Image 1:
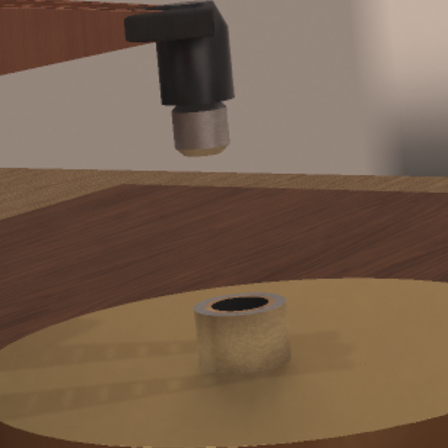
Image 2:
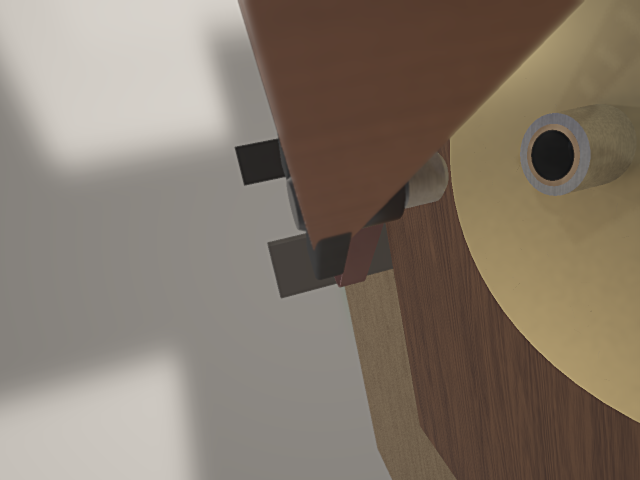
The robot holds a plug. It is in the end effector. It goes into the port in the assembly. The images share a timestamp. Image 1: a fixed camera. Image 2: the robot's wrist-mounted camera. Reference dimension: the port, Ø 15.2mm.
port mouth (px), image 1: x=239, y=304
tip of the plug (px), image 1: x=203, y=153
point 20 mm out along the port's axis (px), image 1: x=232, y=228
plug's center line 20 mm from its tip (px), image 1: x=196, y=77
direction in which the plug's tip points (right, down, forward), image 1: [0.09, 1.00, 0.02]
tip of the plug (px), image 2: x=437, y=172
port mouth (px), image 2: x=551, y=155
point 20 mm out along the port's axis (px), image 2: x=492, y=169
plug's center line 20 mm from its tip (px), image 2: x=367, y=188
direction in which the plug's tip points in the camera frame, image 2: [0.96, -0.23, 0.15]
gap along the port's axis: 40.2 mm
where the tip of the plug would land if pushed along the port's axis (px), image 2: x=566, y=143
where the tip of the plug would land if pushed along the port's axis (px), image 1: x=217, y=305
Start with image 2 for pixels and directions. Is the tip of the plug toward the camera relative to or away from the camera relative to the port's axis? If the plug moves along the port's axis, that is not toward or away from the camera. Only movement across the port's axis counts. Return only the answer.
toward
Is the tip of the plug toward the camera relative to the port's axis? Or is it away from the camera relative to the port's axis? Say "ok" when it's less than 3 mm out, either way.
toward
